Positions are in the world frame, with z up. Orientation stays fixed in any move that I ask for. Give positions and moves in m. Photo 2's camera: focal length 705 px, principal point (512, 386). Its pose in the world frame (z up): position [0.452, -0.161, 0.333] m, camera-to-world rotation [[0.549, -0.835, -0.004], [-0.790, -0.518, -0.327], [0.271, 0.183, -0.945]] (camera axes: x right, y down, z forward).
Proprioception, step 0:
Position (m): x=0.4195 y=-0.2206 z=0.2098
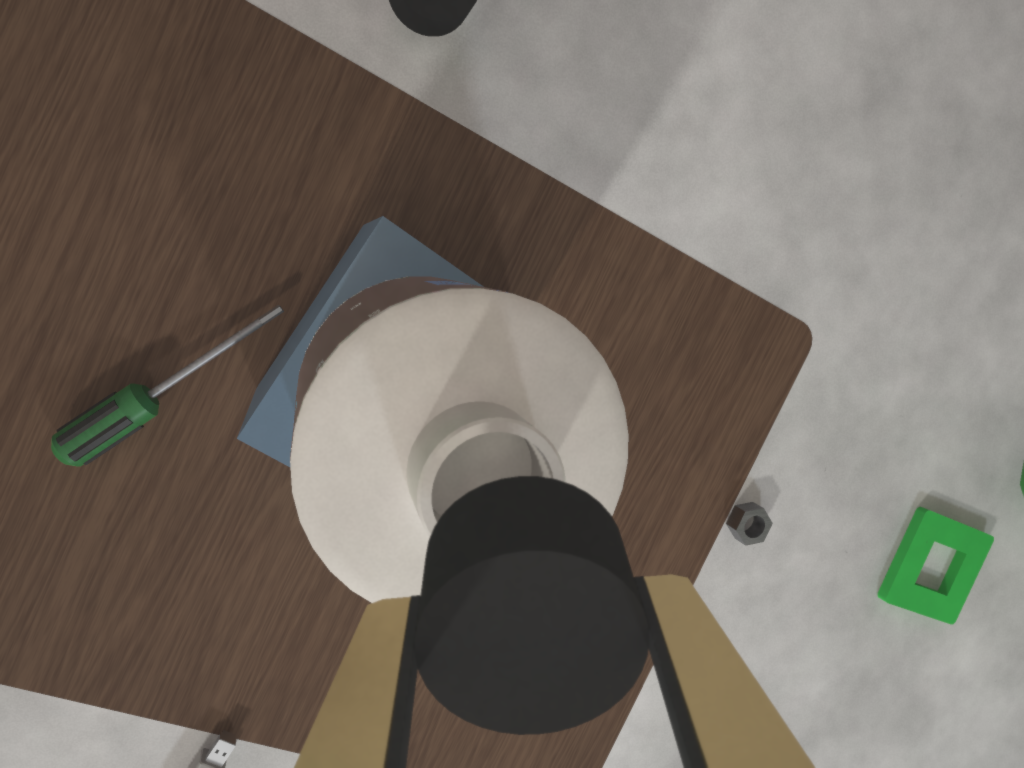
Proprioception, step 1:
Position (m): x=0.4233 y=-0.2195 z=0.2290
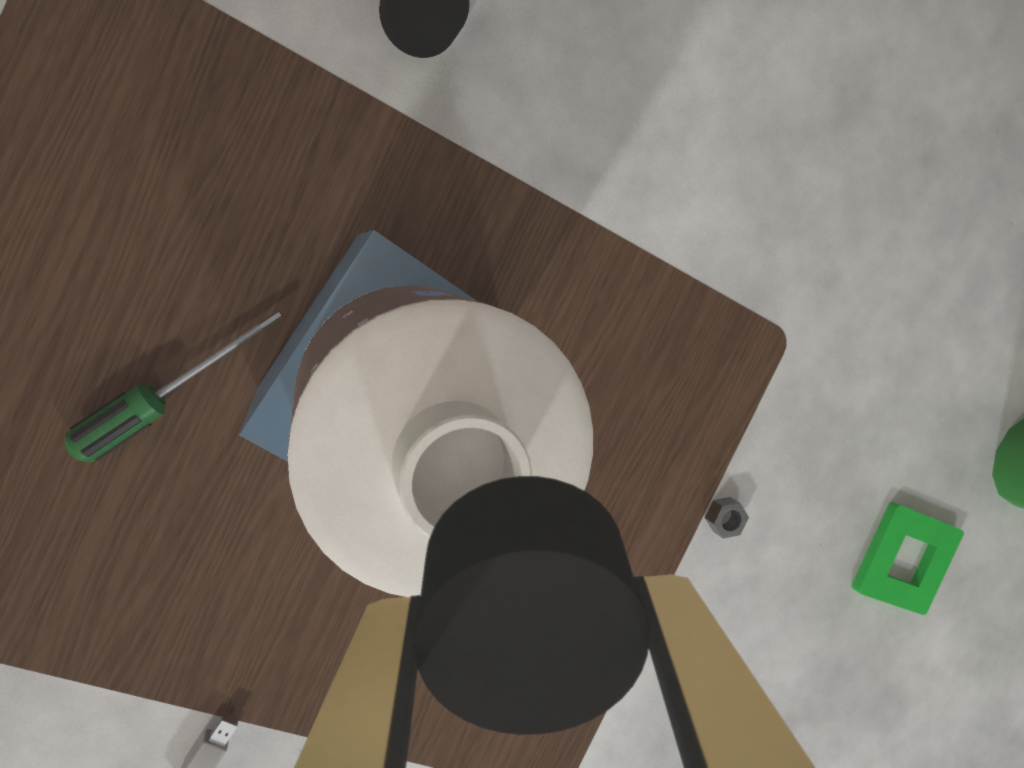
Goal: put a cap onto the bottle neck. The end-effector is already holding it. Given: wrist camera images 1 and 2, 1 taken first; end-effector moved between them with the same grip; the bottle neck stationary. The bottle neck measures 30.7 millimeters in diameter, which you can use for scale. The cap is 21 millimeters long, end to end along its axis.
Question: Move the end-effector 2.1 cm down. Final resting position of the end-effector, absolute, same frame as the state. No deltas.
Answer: x=0.4233 y=-0.2195 z=0.2080
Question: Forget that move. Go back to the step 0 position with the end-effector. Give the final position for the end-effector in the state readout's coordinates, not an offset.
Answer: x=0.4195 y=-0.2206 z=0.2098
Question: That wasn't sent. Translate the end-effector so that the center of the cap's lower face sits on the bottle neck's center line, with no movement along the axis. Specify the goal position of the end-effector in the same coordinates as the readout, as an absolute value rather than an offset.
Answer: x=0.4244 y=-0.2156 z=0.2290
